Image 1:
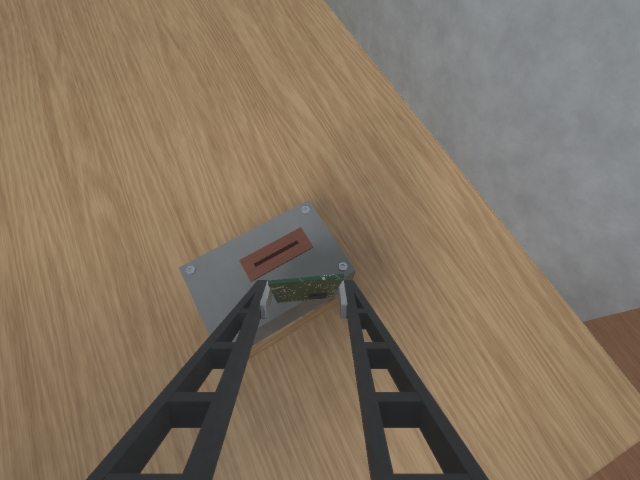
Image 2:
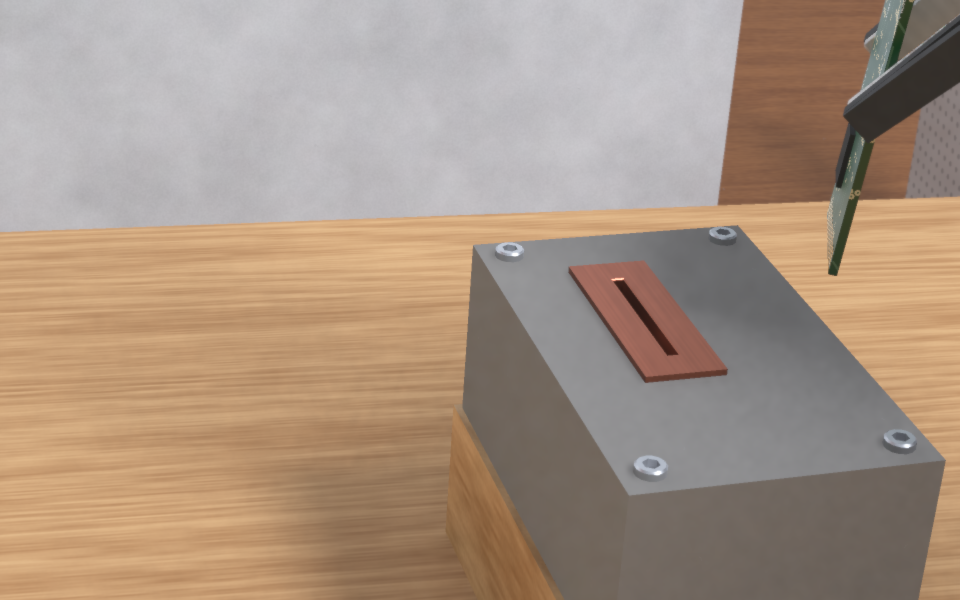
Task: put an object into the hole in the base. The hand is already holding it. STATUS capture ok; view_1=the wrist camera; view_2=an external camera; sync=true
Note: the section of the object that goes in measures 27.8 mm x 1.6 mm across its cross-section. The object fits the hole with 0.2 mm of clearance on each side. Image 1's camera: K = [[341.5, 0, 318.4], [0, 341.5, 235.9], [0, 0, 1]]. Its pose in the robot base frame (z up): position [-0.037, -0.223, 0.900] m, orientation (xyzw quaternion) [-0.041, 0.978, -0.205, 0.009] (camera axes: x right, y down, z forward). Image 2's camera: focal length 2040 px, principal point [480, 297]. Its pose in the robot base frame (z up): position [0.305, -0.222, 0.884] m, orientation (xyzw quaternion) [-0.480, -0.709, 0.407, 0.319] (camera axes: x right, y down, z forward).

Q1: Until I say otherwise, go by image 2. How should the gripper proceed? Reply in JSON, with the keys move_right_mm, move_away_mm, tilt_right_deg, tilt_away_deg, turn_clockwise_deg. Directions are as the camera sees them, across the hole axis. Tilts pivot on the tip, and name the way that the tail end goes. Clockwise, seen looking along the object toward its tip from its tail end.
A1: {"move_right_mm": -30.9, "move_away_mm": -14.5, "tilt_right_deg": -6, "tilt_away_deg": -3, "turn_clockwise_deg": -25}
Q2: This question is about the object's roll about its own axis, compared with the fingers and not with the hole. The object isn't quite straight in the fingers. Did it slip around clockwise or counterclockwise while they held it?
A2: It slipped around counterclockwise, 6 degrees.
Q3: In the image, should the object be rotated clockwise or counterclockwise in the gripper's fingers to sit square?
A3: clockwise
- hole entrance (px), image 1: [276, 253]
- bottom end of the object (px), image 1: [304, 299]
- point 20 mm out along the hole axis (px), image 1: [272, 239]
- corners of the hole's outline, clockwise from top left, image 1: [253, 263], [296, 240], [298, 243], [255, 266]
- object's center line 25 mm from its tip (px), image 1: [305, 291]
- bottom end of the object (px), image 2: [831, 244]
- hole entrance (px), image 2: [644, 315]
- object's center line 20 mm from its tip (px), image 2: [860, 141]
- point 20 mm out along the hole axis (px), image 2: [656, 213]
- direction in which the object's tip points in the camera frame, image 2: [-0.17, 0.88, 0.44]
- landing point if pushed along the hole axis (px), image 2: [822, 301]
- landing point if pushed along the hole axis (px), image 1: [305, 303]
